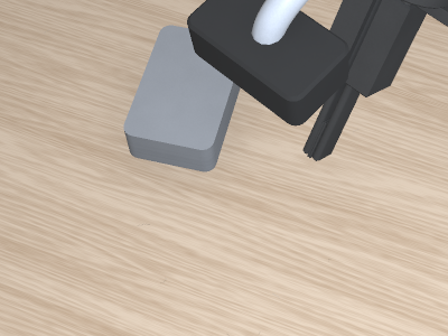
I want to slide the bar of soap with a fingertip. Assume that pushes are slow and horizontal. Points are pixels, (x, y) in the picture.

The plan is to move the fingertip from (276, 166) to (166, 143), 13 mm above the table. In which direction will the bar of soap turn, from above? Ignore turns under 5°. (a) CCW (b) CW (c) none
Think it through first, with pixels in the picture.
In the picture, it goes mostly left.
The center of mass is at (187, 96).
The push's line passes below the center of mass.
Pushing left, below the center of mass, turns it clockwise.
Answer: b
